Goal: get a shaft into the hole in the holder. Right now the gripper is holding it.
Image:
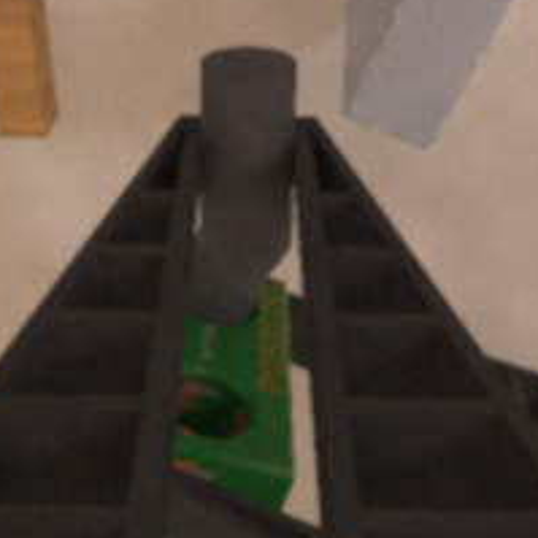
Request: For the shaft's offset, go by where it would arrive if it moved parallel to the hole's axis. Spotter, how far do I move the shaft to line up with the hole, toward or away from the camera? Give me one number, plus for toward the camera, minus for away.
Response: +4.2 mm
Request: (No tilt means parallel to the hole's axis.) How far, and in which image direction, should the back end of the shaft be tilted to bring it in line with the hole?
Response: 16.1° to the right
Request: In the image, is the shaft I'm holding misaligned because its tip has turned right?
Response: Yes
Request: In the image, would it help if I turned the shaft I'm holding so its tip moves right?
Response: No
